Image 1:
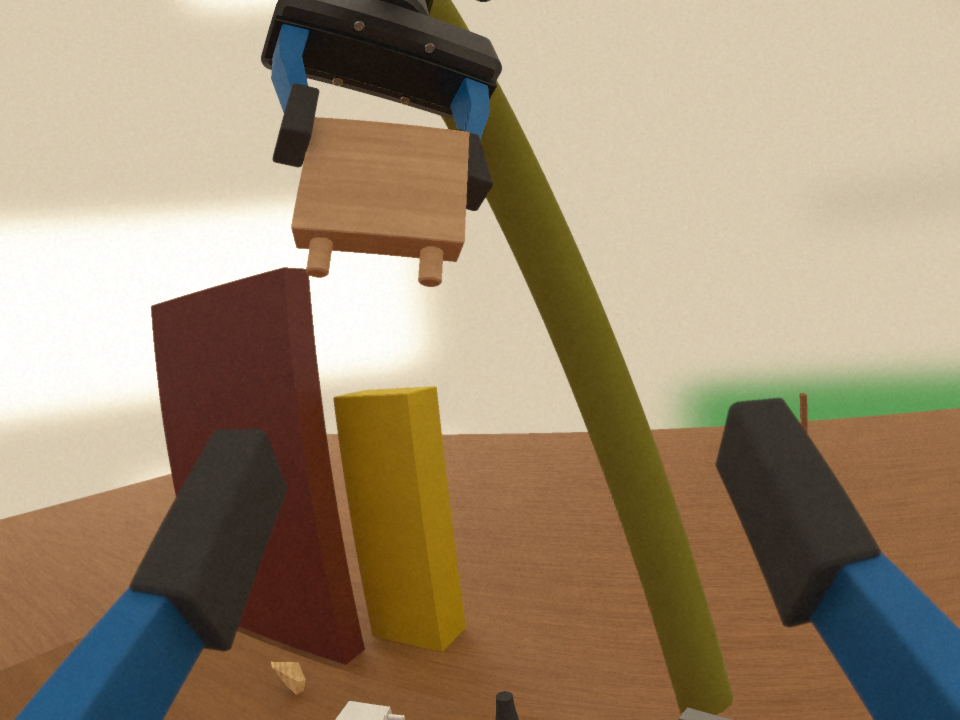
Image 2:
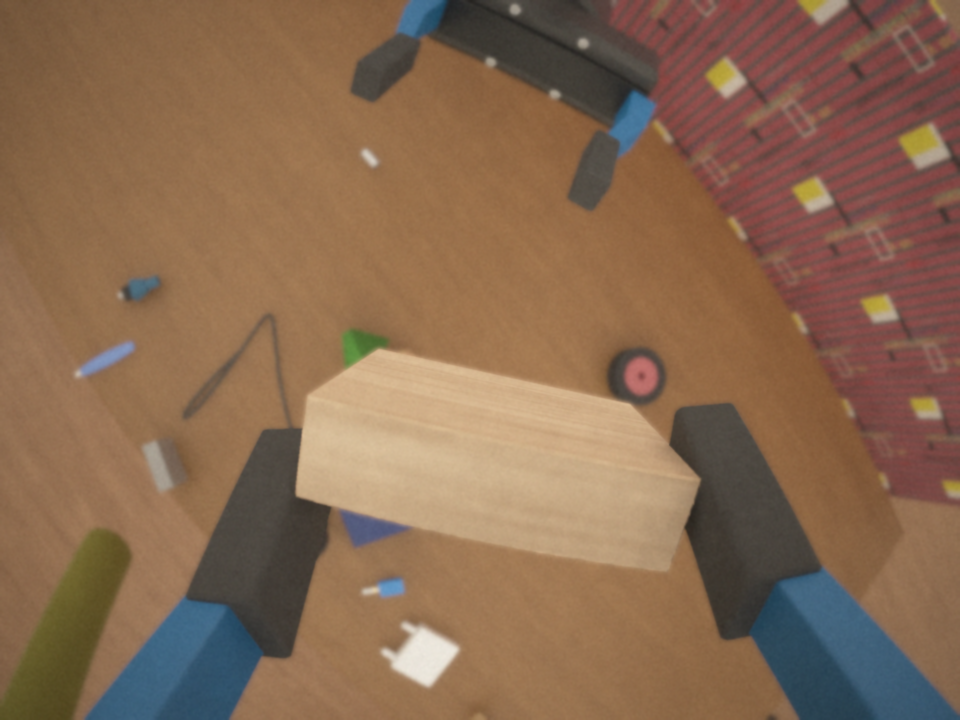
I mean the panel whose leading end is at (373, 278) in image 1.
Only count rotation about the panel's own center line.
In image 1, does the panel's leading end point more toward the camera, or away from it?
Toward
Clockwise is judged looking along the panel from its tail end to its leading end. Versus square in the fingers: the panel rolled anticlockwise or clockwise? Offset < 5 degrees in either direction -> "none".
Clockwise
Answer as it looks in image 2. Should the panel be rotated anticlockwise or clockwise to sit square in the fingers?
Anticlockwise
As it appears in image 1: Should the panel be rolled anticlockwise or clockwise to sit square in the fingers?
Clockwise
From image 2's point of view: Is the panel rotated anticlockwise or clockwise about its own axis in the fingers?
Clockwise
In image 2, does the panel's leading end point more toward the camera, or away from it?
Away
